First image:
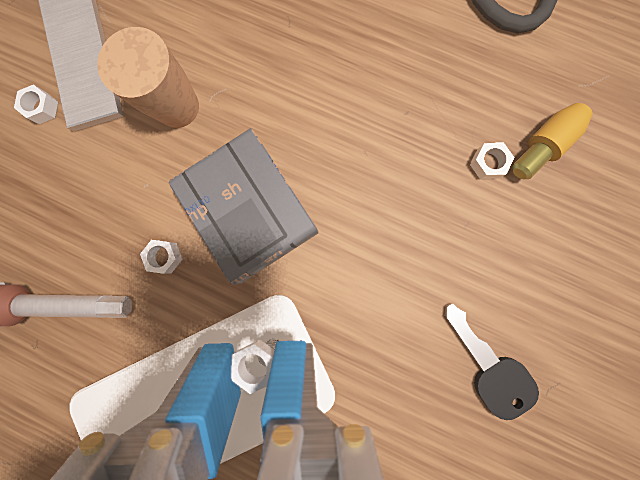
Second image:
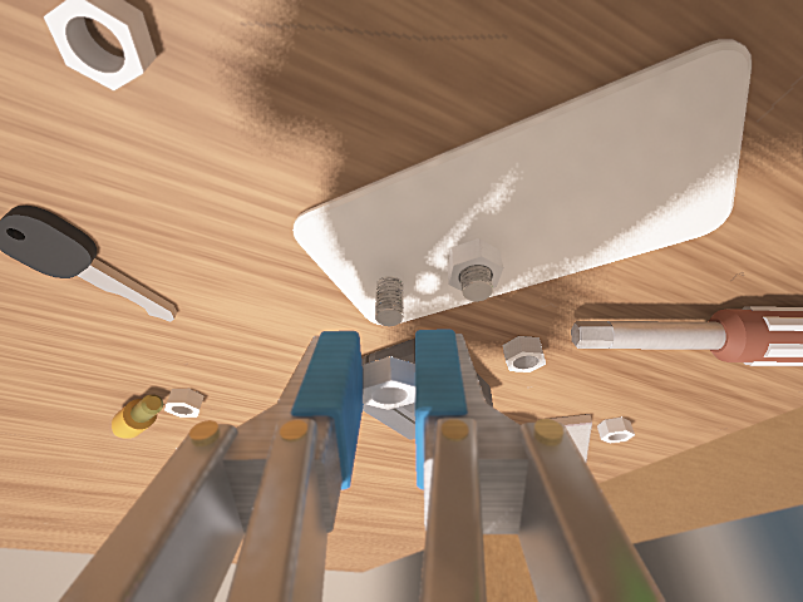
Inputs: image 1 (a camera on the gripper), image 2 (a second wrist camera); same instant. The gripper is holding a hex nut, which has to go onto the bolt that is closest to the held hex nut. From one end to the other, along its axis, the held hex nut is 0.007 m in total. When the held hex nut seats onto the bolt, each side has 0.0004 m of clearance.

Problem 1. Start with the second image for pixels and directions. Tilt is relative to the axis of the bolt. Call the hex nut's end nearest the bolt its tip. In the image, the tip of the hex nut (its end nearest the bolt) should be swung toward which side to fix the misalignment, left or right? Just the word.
right
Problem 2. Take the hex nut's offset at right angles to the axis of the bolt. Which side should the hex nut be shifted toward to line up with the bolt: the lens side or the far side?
the lens side
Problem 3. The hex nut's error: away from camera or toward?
Away from the camera.
